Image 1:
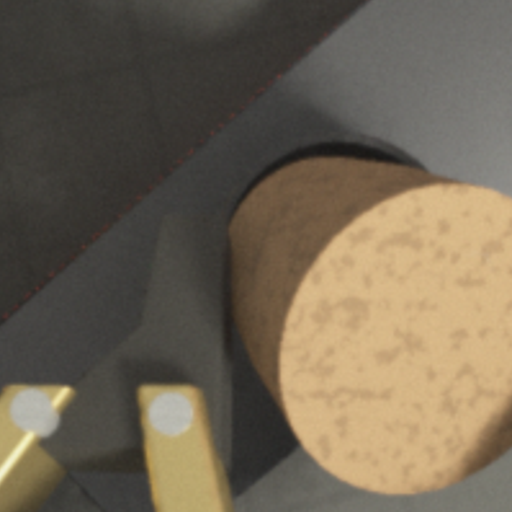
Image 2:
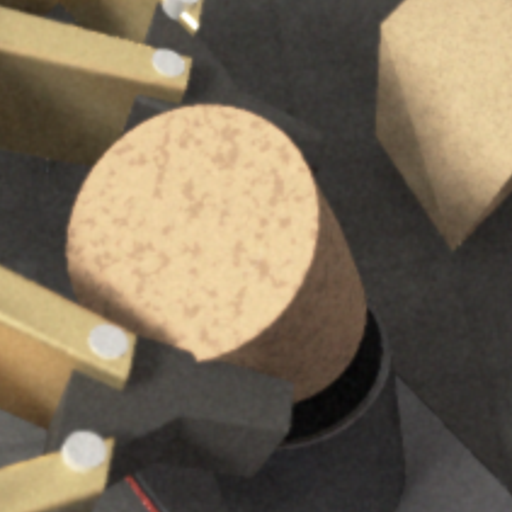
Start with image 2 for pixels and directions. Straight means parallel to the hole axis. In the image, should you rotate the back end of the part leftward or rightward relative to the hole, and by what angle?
Rightward, 14°

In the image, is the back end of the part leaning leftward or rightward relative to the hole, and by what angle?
Leftward, 14°

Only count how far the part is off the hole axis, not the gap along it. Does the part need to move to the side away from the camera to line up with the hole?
No

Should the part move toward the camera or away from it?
toward

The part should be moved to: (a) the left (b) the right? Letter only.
a

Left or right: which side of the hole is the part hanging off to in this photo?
right

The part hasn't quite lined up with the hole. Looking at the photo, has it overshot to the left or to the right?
It has overshot to the right.

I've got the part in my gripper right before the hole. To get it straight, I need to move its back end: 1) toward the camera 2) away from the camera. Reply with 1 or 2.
2

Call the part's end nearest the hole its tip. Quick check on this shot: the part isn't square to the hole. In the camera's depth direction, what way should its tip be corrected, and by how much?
Toward the camera, 16°

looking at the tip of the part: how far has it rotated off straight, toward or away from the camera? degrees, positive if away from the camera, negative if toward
+16°
